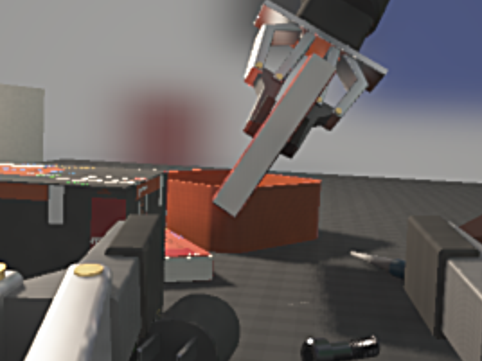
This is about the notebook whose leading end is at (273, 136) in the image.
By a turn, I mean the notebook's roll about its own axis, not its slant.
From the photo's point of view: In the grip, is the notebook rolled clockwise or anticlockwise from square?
Clockwise
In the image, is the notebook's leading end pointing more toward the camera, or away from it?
Toward
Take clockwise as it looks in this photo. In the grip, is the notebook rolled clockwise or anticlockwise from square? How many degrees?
Clockwise, 4°
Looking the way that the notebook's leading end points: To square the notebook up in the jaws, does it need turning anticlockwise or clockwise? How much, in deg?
Clockwise, 4°
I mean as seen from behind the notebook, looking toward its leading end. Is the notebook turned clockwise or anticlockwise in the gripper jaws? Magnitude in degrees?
Anticlockwise, 4°
